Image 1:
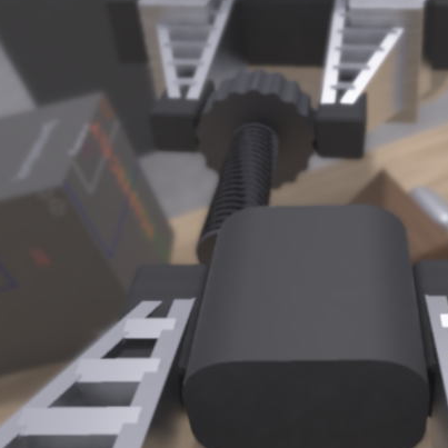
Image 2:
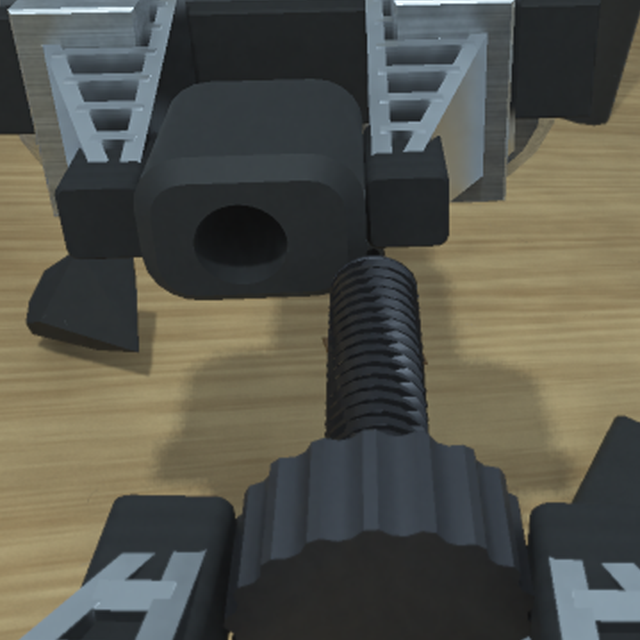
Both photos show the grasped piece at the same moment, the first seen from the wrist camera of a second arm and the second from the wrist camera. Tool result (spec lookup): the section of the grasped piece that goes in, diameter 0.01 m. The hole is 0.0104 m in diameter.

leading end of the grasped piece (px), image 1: (227, 256)
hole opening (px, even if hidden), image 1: (322, 247)
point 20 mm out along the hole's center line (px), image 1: (325, 157)
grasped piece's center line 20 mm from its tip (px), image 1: (247, 177)
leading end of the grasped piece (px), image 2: (373, 288)
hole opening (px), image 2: (241, 245)
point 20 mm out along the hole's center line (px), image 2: (219, 359)
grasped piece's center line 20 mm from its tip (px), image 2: (377, 423)
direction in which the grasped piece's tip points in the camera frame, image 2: [-0.06, -0.57, 0.82]
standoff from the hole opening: 2.7 mm
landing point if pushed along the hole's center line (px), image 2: (373, 274)
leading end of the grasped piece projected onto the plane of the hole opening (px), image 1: (224, 270)

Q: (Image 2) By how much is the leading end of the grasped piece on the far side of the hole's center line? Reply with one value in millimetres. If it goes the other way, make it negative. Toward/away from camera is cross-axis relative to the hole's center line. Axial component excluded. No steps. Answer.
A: 2.8

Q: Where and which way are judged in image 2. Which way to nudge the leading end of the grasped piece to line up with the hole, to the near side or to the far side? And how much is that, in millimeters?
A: 2.8 mm to the near side

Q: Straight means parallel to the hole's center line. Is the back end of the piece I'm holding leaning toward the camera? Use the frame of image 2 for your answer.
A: No.
